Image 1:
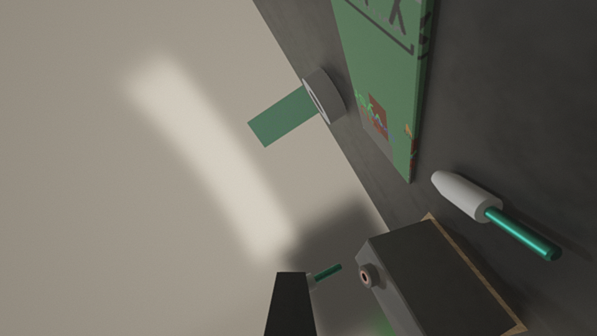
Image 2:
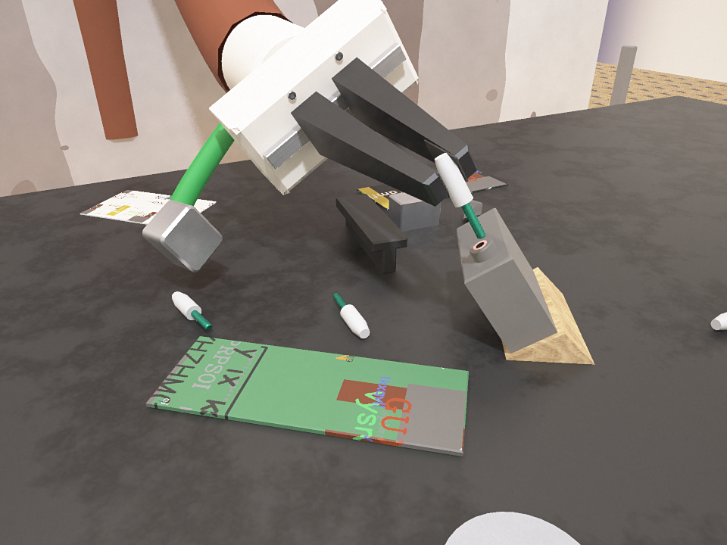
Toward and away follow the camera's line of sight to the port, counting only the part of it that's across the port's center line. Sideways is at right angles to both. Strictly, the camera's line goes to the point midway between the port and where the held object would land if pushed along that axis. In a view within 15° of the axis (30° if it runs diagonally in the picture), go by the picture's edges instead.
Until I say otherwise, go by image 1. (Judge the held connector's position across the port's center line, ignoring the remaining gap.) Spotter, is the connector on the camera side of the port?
No

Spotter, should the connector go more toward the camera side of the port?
Yes

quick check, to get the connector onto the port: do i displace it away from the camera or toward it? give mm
toward the camera, 6.6 mm

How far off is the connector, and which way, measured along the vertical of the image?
9.3 mm toward the top

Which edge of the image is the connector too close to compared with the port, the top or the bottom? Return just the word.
top

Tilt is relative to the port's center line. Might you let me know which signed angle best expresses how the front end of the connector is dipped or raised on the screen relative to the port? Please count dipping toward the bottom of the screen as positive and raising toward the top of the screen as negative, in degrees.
-7°
